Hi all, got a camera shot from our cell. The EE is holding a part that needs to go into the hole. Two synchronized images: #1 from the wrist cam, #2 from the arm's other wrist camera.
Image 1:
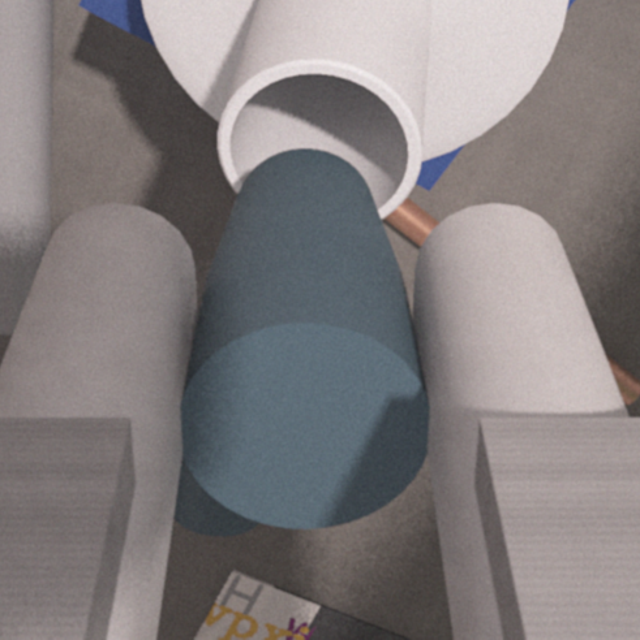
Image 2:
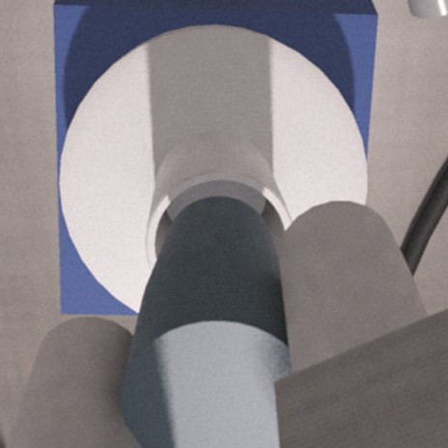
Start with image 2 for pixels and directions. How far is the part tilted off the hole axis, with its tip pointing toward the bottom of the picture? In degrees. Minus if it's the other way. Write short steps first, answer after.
Tip at [218, 244]
30 mm back along its center line: [217, 355]
If it were straight, that would be at [226, 313]
The difference has a component of 44.1 px toward the bottom of the picture
At about 8.19 px/mm, that's 44.1 / 8.19 = 5.4 mm
Its rear end leans asin(5.4 / 30) = 10° that way, so its tip points toward the top of the picture
Answer: -10
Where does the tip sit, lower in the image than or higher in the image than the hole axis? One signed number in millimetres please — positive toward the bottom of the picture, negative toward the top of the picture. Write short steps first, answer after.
Tip at [218, 244], hole at [220, 245]
Gap along the axis ≈ 8.3 mm
Pushed straight in, it lands at [217, 230]
Its miss has a component of 15.0 px toward the top of the picture
Scale that way ≈ 6.33 px/mm
Offset = 15.0 / 6.33 = 2.4 mm
Answer: -2.4
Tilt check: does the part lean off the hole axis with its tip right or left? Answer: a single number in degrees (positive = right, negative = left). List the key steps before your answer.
Tip at [218, 244]
30 mm back along its center line: [217, 355]
If it were straight, that would be at [226, 313]
The difference has a component of 8.3 px left
At about 8.75 px/mm, that's 8.3 / 8.75 = 0.9 mm
Its rear end leans asin(0.9 / 30) = 2° that way, so its tip points right
Answer: +2
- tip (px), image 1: [304, 211]
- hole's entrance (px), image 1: [318, 152]
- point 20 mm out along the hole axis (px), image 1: [298, 258]
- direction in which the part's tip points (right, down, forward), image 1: [0.00, -0.47, 0.88]
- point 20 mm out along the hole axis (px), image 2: [225, 284]
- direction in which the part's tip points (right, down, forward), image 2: [0.00, -0.47, 0.88]
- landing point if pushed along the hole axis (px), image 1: [313, 169]
